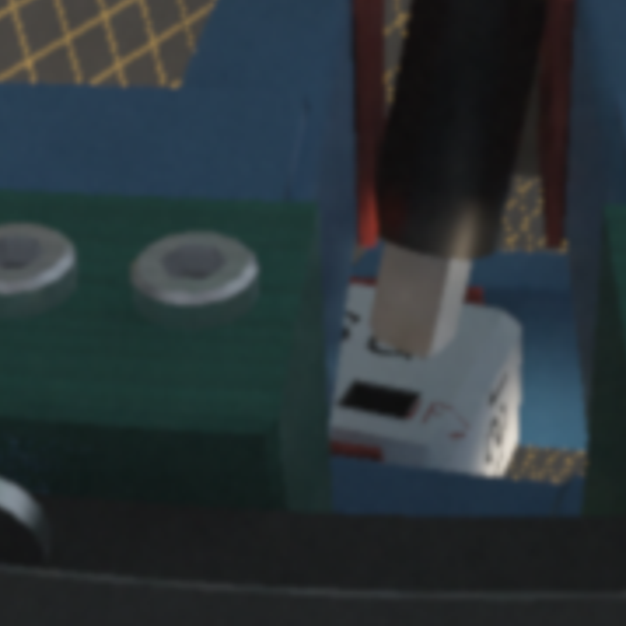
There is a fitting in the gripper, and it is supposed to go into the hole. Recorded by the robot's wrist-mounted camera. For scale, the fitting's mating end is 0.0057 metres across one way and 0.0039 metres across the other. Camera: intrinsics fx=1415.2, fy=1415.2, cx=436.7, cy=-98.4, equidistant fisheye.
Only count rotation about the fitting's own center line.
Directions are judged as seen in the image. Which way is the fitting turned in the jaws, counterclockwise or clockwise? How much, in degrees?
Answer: clockwise, 27°
